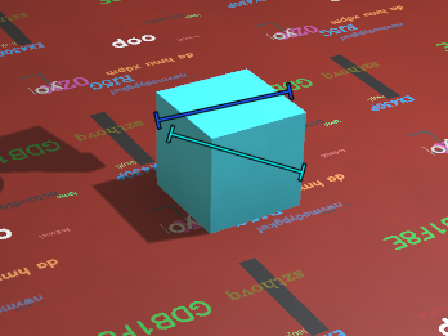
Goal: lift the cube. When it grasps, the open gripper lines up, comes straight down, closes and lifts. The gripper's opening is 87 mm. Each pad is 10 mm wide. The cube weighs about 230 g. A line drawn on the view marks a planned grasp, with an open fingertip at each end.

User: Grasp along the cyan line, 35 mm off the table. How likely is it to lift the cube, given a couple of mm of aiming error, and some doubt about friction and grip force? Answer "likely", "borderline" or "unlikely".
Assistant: unlikely
